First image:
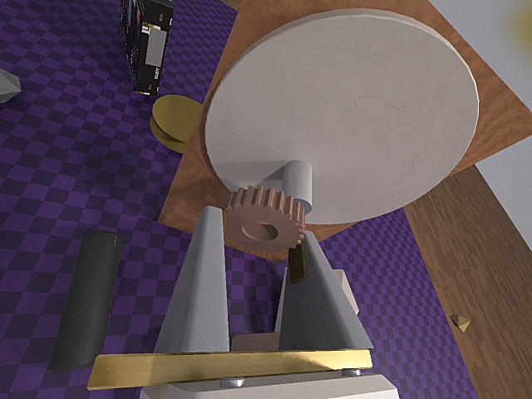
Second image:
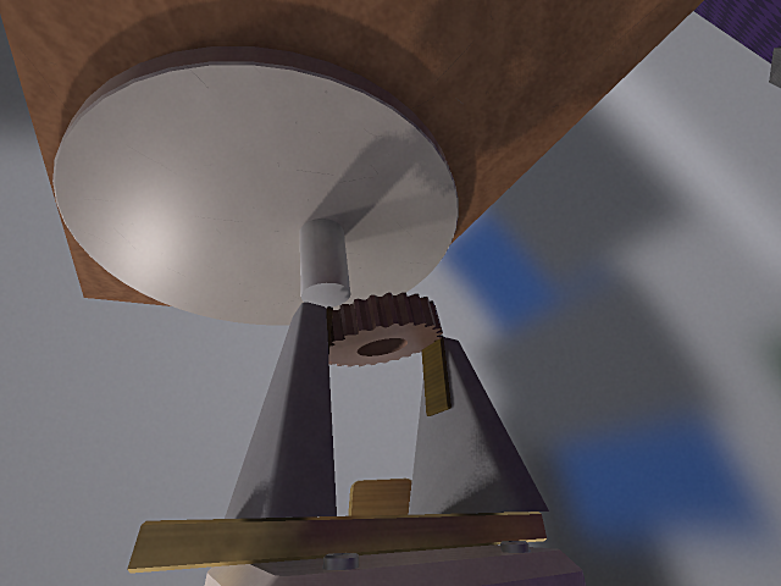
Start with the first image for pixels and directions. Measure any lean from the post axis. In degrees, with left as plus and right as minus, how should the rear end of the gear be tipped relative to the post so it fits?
-3°
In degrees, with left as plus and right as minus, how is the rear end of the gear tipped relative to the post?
+3°
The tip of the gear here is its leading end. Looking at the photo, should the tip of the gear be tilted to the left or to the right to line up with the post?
To the left.
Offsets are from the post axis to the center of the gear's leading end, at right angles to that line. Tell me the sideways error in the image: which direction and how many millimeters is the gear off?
Left, 13.5 mm
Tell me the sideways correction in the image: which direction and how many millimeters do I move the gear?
Right, 13.5 mm
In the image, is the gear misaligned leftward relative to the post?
Yes
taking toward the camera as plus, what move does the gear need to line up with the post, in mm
-4.2 mm
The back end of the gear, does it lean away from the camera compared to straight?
No
